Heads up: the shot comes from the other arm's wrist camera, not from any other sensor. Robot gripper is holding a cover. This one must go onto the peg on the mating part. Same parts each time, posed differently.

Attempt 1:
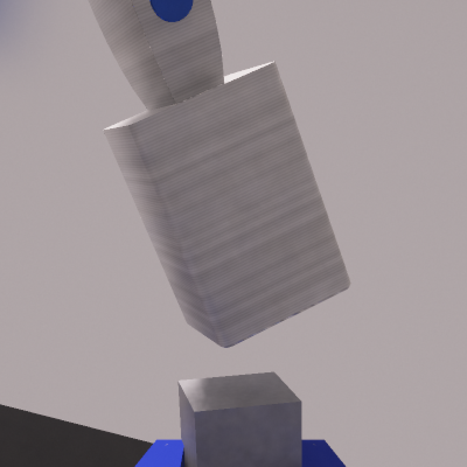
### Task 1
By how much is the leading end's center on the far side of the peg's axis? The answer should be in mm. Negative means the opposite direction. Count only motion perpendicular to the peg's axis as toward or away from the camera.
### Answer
4

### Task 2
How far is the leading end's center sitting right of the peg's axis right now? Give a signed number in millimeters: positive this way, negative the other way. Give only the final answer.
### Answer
4

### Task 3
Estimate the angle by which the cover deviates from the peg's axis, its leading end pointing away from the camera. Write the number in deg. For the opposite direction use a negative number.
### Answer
4.9

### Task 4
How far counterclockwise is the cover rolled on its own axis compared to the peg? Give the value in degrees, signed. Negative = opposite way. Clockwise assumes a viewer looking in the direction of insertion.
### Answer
6.4
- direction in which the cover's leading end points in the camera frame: [0.36, 0.85, 0.39]

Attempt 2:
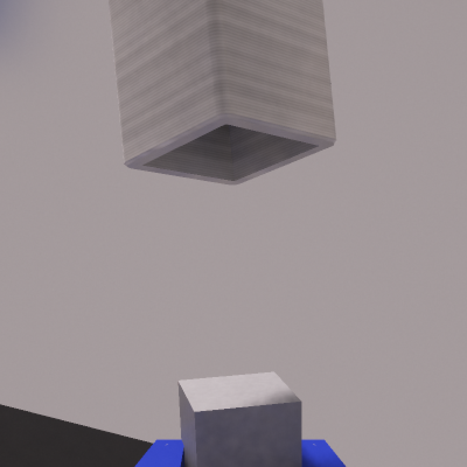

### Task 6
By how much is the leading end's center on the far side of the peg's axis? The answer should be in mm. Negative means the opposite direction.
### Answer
-2

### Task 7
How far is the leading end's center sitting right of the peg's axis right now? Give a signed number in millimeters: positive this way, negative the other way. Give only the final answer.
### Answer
0

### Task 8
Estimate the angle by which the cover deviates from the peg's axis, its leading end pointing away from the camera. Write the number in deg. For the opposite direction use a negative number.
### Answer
-20.2

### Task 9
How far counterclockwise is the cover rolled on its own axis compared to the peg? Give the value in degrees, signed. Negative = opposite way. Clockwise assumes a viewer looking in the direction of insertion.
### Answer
31.9
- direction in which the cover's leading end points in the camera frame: [0.10, 1.00, -0.01]
